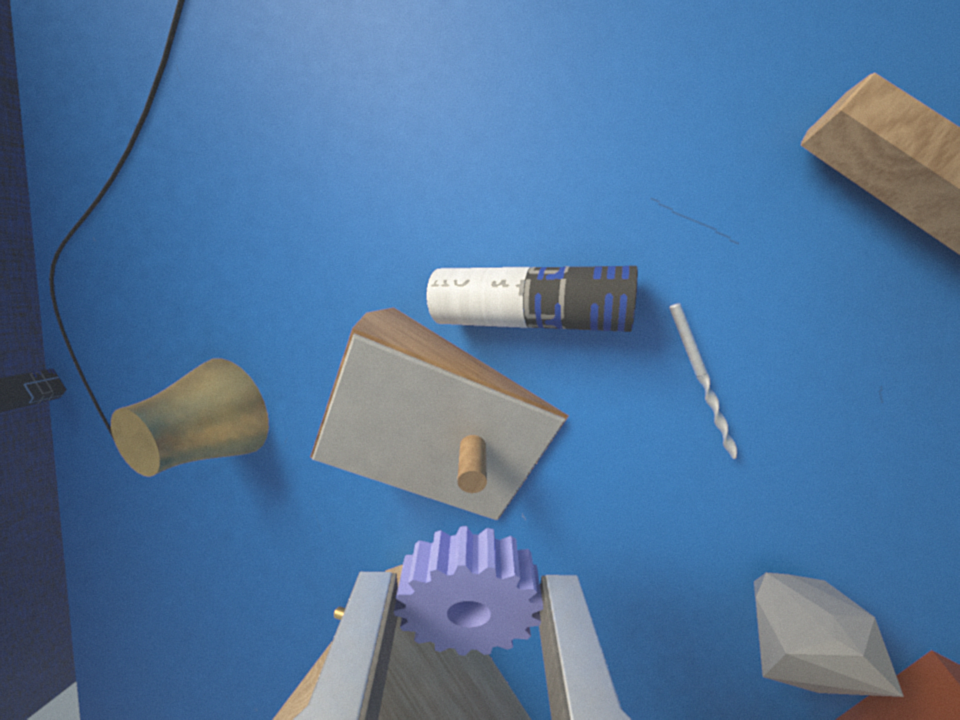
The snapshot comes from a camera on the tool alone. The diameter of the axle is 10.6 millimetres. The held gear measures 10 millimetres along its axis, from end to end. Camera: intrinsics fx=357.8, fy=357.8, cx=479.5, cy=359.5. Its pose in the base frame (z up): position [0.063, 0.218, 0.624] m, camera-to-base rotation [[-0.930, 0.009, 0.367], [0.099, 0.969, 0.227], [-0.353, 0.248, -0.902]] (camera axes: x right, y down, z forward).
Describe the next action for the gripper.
It's lined up and straight, so push it straight on.
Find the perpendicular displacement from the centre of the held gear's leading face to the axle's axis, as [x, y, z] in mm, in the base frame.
[0.0, -0.1, 0.0]
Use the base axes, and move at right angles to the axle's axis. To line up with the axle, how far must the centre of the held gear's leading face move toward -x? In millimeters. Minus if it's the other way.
0.0
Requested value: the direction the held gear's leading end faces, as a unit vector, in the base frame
[0.32, -0.21, -0.92]
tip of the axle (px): (472, 482)
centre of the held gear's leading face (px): (469, 574)
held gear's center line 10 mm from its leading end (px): (468, 613)
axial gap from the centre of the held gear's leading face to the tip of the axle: 33.9 mm
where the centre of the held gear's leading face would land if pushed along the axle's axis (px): (472, 482)
